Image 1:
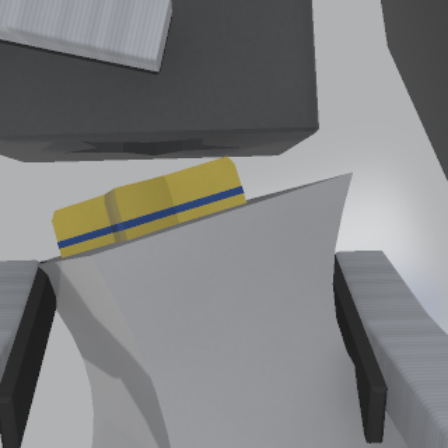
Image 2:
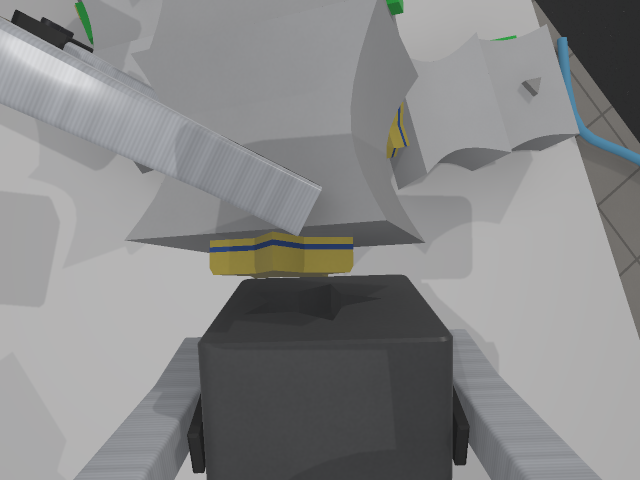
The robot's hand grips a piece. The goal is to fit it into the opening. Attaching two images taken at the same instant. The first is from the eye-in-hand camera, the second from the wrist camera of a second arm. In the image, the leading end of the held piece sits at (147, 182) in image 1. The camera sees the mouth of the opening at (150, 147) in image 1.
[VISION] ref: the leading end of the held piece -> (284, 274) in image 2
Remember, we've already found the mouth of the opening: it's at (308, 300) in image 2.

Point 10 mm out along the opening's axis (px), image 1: (152, 205)
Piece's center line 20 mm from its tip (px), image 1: (182, 302)
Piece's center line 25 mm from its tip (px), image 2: (283, 167)
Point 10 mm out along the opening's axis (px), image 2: (307, 257)
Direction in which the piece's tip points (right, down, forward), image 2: [0.02, 0.99, -0.12]
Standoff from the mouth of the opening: 6 mm
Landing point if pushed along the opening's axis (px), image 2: (285, 301)
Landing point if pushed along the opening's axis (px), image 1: (146, 144)

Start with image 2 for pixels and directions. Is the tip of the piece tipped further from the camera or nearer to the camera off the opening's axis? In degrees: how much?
15 degrees nearer

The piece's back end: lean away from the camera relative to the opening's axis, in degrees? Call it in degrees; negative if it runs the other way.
15

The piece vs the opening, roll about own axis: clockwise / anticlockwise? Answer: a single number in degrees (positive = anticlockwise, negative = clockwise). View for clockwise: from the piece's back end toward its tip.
-21

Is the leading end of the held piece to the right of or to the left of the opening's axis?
Left

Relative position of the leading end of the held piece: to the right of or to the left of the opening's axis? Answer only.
Left

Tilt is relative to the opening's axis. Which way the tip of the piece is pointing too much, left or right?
It points too much to the left.

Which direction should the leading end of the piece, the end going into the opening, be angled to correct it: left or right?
right
